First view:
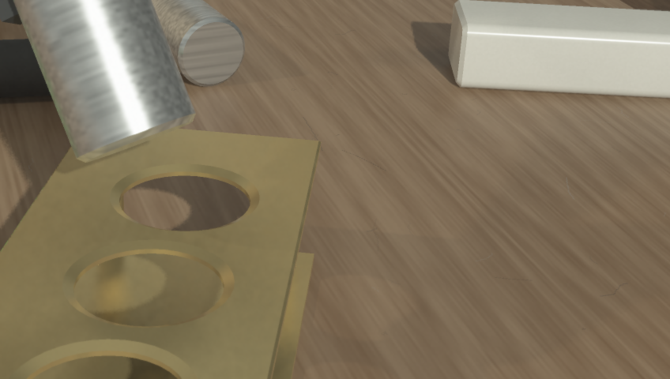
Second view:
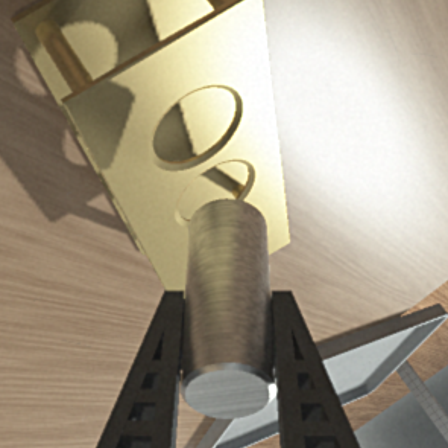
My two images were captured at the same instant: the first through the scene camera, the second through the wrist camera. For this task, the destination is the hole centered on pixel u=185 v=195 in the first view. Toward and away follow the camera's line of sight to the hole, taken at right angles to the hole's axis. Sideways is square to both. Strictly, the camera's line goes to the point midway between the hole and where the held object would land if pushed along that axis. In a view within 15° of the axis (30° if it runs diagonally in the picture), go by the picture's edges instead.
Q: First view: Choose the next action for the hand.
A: Tilt the held cylinder's back end 21° to the right and 26° nearer to the camera, pivoting on its tip. Move the held cylinder 7 mm to the right and 15 mm further from the camera. Then slide it straight in.
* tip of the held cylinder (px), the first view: [139, 142]
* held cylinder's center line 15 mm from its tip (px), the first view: [101, 47]
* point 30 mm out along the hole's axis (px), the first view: [186, 24]
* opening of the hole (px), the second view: [196, 130]
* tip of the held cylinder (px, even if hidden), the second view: [227, 226]
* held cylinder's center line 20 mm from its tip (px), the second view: [227, 287]
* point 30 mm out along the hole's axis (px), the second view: [265, 226]
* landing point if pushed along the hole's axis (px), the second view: [194, 177]
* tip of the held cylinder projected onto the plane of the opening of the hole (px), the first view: [140, 239]
